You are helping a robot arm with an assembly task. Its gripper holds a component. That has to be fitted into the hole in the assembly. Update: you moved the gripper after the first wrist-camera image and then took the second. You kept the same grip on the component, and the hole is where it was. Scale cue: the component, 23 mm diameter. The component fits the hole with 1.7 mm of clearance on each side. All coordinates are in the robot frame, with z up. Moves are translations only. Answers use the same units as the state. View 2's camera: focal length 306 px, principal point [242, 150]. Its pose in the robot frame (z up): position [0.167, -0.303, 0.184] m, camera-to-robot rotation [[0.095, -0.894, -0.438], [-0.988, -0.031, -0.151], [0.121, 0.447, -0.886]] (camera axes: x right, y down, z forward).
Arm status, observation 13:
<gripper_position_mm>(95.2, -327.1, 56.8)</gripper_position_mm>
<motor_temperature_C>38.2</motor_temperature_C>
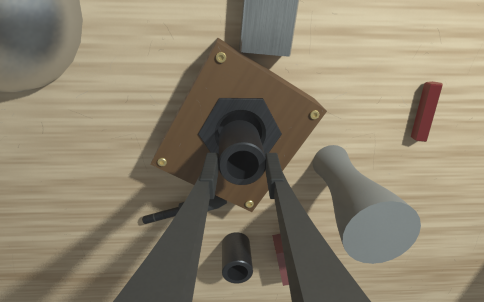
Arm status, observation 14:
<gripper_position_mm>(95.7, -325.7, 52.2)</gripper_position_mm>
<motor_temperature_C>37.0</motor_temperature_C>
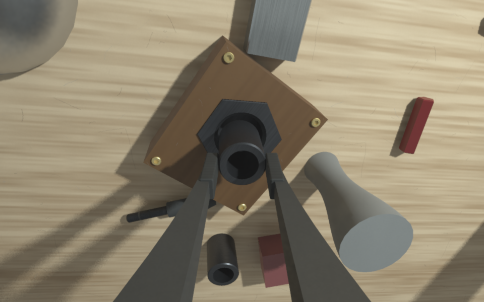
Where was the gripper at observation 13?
(95.2, -327.1, 56.8)
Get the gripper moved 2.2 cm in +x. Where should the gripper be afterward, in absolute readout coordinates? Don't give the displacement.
(117.7, -325.7, 52.2)
